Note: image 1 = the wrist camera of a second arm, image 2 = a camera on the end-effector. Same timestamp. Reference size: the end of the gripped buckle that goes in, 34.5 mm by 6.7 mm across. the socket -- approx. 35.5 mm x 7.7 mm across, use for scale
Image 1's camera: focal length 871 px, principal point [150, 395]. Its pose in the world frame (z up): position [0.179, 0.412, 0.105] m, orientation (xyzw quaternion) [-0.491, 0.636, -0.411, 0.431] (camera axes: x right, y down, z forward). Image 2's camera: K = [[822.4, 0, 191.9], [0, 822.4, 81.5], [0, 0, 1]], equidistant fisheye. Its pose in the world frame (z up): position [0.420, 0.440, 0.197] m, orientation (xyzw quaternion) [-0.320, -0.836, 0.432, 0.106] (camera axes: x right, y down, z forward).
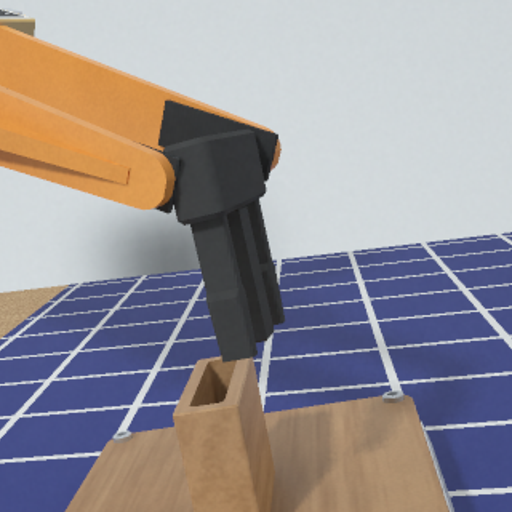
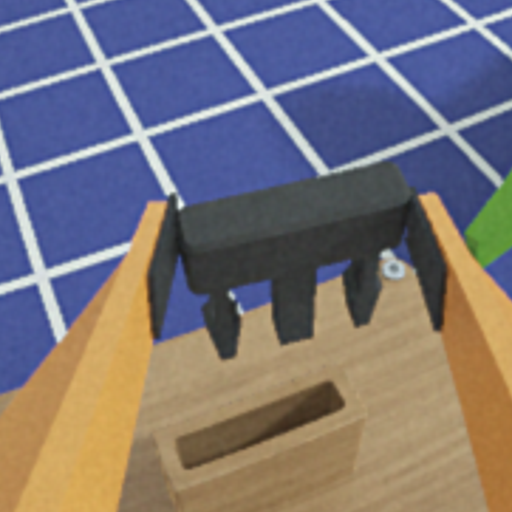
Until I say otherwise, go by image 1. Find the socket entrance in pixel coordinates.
[215, 380]
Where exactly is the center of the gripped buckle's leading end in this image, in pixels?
[256, 339]
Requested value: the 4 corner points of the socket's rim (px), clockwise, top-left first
[208, 361], [238, 356], [224, 402], [188, 407]
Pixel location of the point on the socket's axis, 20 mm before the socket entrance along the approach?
[198, 296]
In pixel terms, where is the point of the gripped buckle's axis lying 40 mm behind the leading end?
[213, 149]
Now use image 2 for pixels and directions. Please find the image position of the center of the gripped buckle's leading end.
[292, 329]
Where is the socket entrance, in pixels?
[260, 424]
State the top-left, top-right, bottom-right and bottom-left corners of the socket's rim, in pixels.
[170, 439], [331, 377], [348, 407], [184, 471]
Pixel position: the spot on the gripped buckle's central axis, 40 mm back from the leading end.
[293, 211]
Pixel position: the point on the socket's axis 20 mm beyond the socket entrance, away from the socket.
[259, 379]
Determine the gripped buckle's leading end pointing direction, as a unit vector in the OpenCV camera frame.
[0.09, 0.72, 0.69]
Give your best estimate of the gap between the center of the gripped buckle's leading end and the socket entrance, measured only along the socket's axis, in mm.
11 mm
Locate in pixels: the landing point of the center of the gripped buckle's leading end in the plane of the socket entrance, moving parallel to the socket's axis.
[291, 355]
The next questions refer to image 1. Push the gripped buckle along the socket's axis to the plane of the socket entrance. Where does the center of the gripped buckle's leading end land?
[265, 388]
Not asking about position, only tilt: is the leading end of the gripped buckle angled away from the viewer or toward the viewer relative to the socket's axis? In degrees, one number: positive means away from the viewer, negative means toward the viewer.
-2
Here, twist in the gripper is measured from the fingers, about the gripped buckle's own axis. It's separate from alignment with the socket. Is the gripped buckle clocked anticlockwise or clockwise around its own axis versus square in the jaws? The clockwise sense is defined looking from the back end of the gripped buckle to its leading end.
Anticlockwise
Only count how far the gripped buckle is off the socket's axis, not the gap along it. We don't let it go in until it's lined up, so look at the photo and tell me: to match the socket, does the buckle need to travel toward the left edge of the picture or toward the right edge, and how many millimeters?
Toward the left edge, 11 mm
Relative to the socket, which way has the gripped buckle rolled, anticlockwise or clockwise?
Clockwise
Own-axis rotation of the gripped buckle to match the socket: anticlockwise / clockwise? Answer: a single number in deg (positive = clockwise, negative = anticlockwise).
-9
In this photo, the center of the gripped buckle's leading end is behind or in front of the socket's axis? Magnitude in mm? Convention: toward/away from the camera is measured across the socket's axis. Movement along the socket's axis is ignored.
In front, 14 mm
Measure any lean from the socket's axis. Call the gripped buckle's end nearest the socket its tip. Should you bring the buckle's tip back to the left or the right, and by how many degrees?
The left, 2°
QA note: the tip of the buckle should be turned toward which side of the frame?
Left
